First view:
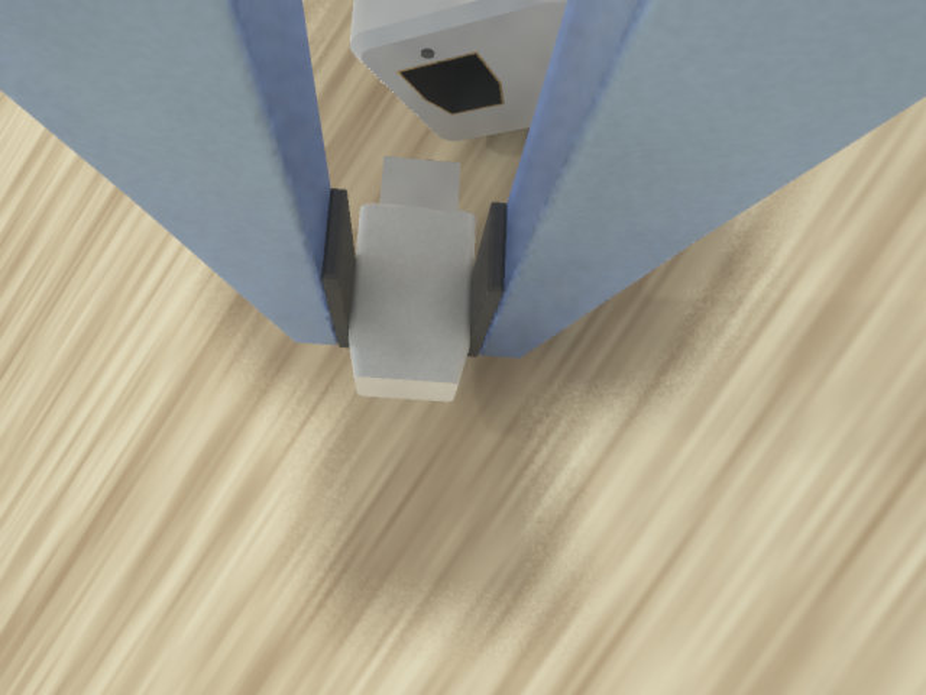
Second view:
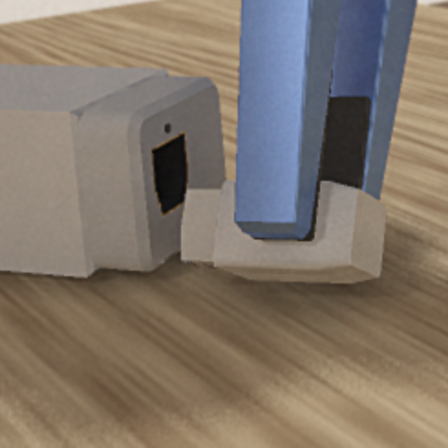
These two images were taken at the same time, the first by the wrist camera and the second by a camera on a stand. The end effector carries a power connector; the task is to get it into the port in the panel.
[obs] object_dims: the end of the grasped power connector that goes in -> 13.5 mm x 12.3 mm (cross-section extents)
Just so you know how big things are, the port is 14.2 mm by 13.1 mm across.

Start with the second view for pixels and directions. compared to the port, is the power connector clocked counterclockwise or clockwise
clockwise

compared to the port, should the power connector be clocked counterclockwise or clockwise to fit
counterclockwise

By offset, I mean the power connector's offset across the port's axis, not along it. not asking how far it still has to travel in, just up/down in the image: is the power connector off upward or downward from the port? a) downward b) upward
a

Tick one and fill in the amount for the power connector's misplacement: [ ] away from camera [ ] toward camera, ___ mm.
Toward camera, 6.9 mm

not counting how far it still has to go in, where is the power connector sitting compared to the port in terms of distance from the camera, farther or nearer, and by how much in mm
nearer, 6.9 mm

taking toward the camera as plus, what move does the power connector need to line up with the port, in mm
-6.9 mm

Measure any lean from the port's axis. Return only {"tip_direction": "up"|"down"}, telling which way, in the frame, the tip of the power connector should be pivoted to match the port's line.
{"tip_direction": "up"}

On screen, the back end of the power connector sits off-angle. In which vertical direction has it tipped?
Up

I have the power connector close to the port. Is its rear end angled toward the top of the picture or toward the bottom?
Top
